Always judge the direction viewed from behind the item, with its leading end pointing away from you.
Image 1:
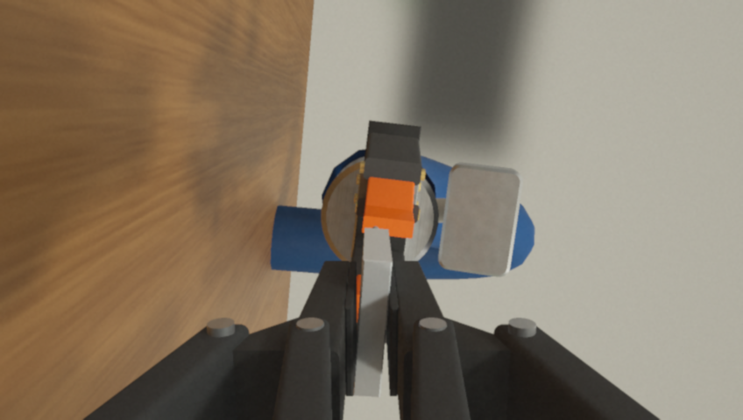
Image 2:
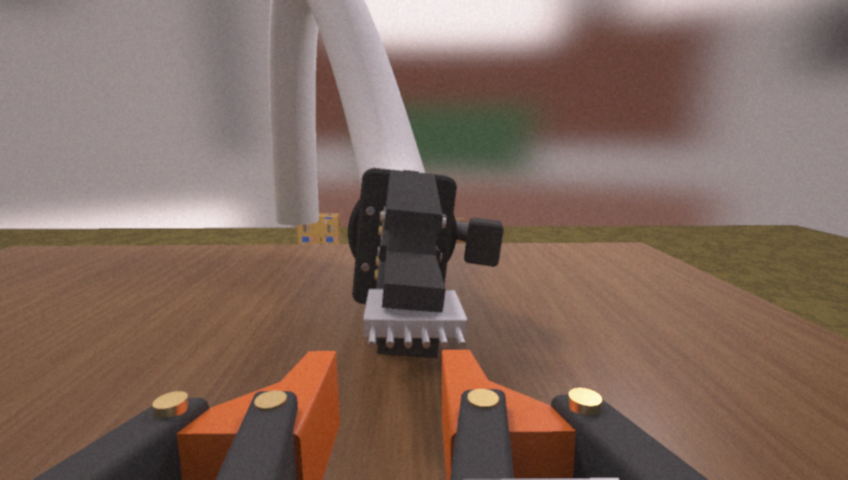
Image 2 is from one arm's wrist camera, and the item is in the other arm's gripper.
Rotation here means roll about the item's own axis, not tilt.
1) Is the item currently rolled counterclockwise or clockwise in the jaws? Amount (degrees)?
clockwise, 4 deg
